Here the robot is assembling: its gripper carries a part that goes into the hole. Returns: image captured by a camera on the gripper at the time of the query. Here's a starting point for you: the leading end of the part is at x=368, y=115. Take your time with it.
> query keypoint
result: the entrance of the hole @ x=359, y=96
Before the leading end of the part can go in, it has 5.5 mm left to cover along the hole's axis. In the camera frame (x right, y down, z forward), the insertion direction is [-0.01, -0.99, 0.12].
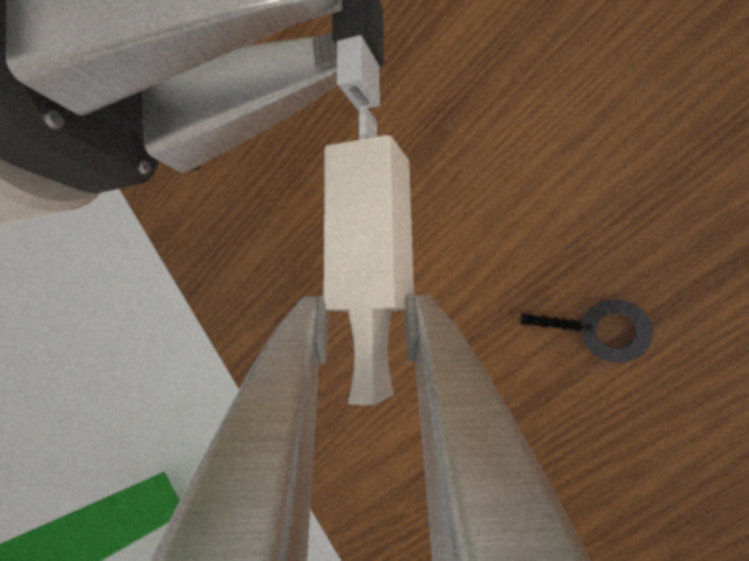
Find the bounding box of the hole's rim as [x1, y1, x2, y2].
[348, 85, 369, 105]
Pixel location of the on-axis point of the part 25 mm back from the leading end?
x=369, y=203
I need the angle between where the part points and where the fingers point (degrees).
38°
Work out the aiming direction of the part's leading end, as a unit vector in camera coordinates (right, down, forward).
[-0.02, -0.99, 0.11]
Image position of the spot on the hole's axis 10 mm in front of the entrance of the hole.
x=359, y=130
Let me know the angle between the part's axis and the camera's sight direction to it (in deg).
63°
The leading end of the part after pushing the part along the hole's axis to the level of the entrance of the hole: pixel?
x=367, y=96
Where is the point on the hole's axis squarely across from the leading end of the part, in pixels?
x=359, y=114
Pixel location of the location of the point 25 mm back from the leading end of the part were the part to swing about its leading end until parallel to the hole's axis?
x=369, y=203
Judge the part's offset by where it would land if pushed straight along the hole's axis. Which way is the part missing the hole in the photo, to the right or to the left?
It's missing it to the right.
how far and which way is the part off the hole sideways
2 mm right
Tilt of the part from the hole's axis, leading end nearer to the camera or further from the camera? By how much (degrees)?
Nearer, 1°
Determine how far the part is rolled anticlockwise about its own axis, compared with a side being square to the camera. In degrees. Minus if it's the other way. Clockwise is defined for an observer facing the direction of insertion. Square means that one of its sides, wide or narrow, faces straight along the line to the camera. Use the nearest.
+20
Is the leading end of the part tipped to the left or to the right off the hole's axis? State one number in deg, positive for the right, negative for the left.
0
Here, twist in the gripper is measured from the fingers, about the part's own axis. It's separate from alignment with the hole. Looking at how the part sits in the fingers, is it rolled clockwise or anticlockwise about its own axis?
Anticlockwise
